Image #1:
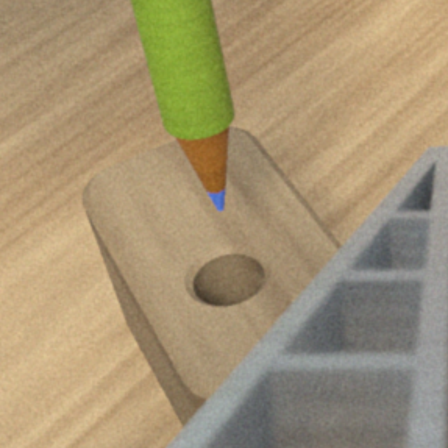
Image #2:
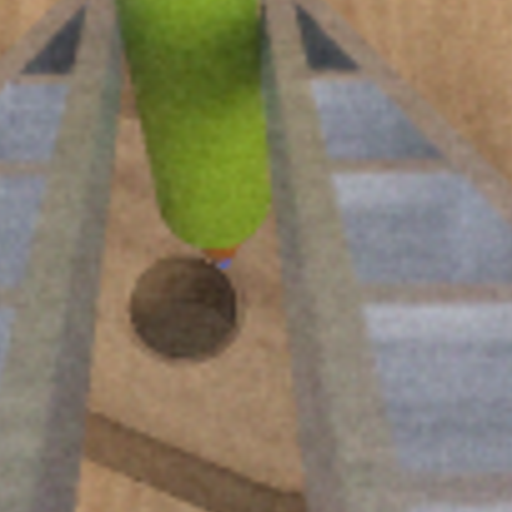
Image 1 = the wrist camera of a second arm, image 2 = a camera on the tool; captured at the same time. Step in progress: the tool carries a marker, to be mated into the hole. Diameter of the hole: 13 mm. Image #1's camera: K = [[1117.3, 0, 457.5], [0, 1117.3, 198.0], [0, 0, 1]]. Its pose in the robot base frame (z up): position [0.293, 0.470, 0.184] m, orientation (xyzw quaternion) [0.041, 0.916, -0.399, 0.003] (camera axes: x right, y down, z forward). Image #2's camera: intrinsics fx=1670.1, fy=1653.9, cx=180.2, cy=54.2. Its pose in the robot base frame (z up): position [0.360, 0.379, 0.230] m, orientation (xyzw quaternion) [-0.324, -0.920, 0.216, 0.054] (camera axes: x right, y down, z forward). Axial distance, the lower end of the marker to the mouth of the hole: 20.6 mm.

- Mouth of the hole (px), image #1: (227, 274)
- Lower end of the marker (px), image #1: (220, 209)
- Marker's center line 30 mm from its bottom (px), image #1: (184, 55)
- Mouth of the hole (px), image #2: (182, 302)
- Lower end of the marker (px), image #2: (223, 263)
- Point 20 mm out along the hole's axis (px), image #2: (174, 248)
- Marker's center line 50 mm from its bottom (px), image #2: (193, 48)
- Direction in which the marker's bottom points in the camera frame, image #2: [0.07, 0.47, 0.88]
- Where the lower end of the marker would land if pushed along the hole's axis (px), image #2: (226, 317)
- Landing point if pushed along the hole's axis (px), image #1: (241, 292)
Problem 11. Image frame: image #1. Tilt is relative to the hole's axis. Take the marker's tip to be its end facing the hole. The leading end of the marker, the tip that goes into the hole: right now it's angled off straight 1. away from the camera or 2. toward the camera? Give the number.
2
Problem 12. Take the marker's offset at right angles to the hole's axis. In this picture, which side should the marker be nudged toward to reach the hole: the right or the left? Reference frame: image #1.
It should be nudged toward the left.
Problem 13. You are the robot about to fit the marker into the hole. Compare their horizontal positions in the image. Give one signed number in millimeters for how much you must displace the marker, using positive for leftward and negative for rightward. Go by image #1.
+1.7 mm
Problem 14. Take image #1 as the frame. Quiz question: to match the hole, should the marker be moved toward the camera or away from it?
Away from it
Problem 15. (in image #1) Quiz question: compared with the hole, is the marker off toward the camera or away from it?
Toward it
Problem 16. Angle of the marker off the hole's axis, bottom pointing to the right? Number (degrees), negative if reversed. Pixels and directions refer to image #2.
2
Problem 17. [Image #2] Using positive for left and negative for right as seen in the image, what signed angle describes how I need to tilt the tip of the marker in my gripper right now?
2°
